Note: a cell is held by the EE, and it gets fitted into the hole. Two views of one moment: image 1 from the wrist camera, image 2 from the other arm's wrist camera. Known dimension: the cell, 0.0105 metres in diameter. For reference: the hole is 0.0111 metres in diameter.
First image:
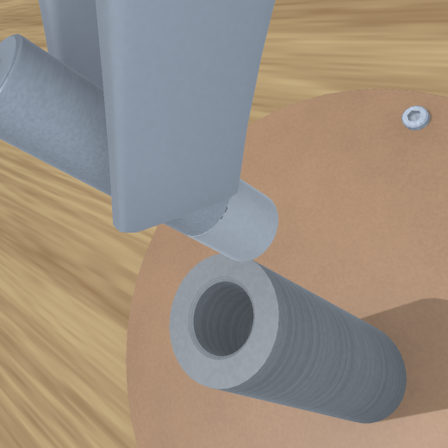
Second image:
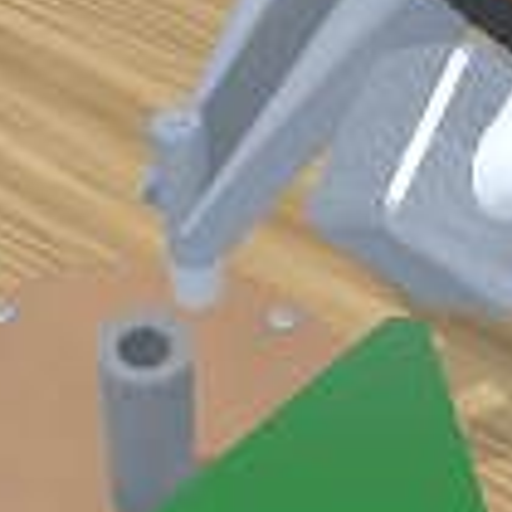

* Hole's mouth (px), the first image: (220, 316)
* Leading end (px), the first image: (249, 227)
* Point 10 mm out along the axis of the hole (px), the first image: (181, 301)
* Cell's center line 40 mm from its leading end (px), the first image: (21, 94)
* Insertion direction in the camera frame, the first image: [0.64, 0.45, 0.62]
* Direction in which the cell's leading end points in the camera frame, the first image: [0.71, 0.47, 0.53]
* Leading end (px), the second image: (199, 292)
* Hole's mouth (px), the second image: (144, 346)
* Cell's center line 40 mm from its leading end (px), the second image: (178, 139)
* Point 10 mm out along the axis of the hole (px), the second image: (142, 314)
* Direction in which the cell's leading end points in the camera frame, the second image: [0.11, 0.66, 0.74]
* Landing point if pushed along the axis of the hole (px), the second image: (199, 314)
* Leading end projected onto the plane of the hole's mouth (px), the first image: (273, 241)
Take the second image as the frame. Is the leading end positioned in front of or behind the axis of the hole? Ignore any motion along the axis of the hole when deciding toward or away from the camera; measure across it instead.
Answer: Behind
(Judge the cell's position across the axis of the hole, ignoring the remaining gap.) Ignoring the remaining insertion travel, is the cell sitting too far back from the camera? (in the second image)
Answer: Yes.
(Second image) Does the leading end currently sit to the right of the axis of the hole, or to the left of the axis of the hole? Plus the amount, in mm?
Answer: Right, 11.7 mm
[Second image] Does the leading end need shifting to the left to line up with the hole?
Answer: Yes
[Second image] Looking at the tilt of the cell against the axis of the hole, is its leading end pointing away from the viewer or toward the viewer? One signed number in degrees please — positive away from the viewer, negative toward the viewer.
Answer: -4
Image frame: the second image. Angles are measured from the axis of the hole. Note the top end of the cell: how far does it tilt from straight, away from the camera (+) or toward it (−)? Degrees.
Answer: 4°
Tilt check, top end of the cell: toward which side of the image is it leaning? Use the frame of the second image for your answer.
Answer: Left
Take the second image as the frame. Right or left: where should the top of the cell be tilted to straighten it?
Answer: right
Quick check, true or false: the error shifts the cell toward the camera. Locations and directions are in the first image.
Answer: True
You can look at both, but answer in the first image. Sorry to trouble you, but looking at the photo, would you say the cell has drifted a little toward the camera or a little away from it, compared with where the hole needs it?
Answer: toward
